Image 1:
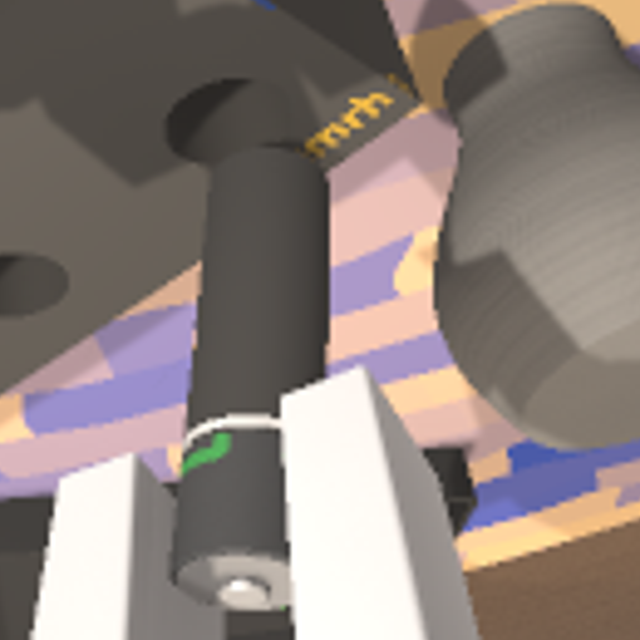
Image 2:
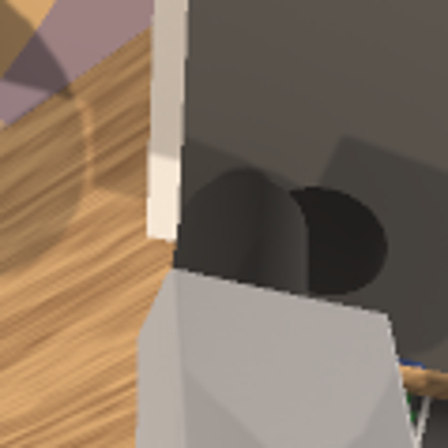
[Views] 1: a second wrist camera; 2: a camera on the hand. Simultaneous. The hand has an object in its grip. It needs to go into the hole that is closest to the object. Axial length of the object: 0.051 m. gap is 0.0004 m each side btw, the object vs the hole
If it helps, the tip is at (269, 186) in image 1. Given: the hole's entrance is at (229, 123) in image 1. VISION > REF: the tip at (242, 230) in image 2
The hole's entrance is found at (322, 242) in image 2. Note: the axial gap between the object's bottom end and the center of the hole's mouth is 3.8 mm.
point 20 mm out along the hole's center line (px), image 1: (263, 267)
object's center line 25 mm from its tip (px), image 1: (259, 365)
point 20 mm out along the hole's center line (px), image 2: (281, 351)
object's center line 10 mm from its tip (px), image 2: (238, 275)
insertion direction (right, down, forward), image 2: [0.36, -0.39, 0.85]
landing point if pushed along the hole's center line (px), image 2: (250, 211)
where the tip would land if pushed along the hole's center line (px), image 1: (263, 161)
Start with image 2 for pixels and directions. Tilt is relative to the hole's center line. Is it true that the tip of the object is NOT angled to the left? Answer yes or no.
no
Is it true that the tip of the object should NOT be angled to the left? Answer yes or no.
yes
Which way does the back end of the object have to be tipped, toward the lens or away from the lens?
Away from the lens
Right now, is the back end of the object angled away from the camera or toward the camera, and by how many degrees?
Toward the camera, 10.0 degrees
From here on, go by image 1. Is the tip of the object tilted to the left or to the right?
The tip is tilted to the right.
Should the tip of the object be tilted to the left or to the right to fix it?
The tip should be tilted to the left.
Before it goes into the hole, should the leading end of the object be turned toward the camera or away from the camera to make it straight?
toward
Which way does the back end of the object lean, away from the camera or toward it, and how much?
Toward the camera, 5.8 degrees.
